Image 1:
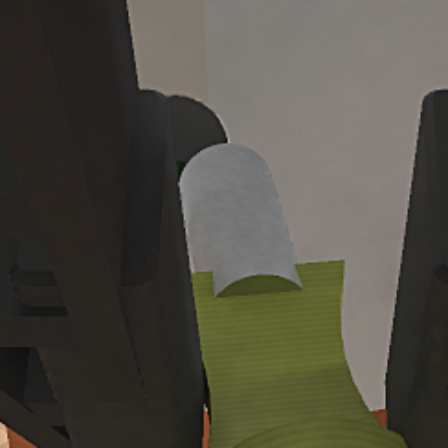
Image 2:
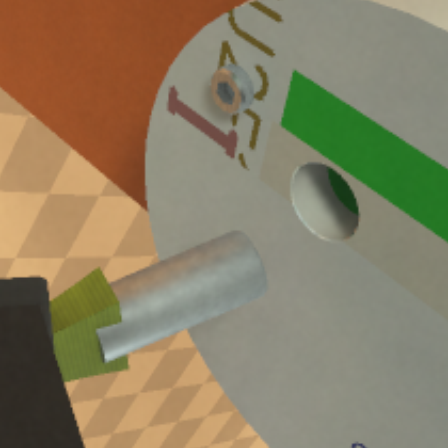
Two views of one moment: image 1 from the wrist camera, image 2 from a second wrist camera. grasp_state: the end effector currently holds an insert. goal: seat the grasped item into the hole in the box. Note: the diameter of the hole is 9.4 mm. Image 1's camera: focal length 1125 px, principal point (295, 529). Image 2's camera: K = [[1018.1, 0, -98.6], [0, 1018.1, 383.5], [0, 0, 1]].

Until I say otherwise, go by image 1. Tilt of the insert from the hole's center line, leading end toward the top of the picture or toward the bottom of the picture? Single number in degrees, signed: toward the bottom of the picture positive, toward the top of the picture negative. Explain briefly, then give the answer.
Leading end at (225, 185)
30 mm back along its center line: (282, 411)
If it were straight, that would be at (200, 314)
The difference has a component of 105.1 px toward the bottom of the picture
At about 13.68 px/mm, that's 105.1 / 13.68 = 7.7 mm
Its tail end leans asin(7.7 / 30) = 15° that way, so its leading end points toward the top of the picture
So: -15
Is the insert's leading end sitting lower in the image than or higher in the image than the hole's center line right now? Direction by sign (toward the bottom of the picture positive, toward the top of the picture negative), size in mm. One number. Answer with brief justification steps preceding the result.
Leading end at (225, 185), hole at (178, 148)
Gap along the axis ≈ 8.6 mm
Pushed straight in, it lands at (230, 159)
Its miss has a component of 10.4 px toward the bottom of the picture
Scale that way ≈ 10.92 px/mm
Offset = 10.4 / 10.92 = 1.0 mm
So: 1.0
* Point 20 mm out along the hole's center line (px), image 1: (155, 213)
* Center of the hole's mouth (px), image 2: (323, 202)
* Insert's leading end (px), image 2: (250, 262)
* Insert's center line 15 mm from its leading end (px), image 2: (126, 314)
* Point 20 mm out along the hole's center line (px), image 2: (183, 285)
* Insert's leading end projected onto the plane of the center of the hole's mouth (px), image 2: (307, 228)
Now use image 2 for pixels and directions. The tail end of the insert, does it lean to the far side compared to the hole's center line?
Yes
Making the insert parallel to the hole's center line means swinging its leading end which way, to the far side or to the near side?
Far side
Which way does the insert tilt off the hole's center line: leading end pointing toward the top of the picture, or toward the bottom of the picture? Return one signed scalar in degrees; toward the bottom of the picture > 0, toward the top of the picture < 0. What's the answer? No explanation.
8
